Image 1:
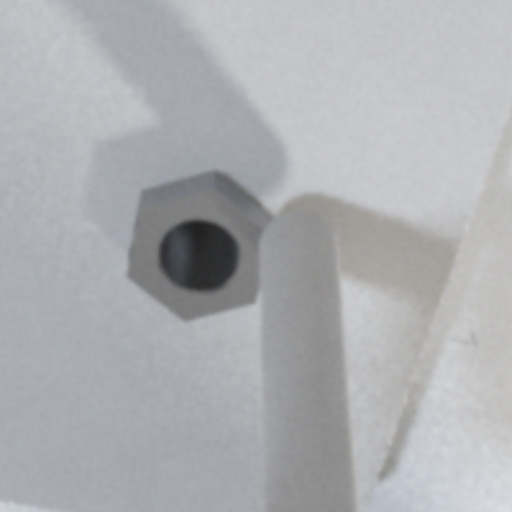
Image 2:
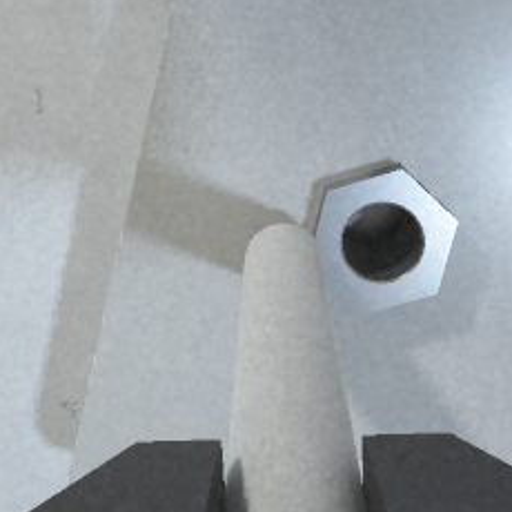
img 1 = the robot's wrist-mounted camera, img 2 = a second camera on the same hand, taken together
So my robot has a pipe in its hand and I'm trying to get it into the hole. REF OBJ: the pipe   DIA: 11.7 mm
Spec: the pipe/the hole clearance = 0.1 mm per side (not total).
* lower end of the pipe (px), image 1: (298, 246)
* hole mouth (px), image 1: (199, 257)
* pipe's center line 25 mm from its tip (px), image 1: (302, 341)
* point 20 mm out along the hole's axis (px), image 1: (195, 331)
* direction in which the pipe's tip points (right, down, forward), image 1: [-0.03, -0.69, 0.72]
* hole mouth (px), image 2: (382, 242)
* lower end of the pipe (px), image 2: (283, 261)
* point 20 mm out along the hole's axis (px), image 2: (395, 275)
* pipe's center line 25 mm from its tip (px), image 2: (285, 305)
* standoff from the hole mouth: 1.3 mm
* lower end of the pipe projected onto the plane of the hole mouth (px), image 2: (283, 259)
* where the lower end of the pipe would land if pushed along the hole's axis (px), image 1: (298, 242)
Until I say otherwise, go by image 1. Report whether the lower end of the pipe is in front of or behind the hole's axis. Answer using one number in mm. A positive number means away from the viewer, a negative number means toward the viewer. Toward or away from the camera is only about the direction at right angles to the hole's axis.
-2.8
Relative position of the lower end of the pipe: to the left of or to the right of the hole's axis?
right
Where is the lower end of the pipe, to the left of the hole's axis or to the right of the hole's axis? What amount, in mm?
14.8 mm right
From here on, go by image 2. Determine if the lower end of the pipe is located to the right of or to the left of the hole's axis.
left
